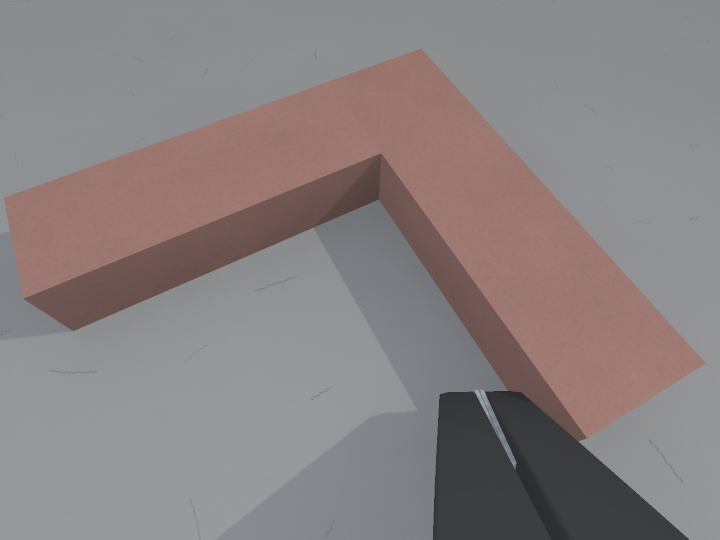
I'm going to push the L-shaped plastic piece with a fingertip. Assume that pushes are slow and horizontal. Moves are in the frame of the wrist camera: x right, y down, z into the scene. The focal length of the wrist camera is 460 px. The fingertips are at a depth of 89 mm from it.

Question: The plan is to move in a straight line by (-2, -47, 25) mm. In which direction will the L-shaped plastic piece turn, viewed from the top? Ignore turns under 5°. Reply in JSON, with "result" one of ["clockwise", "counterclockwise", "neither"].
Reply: {"result": "counterclockwise"}
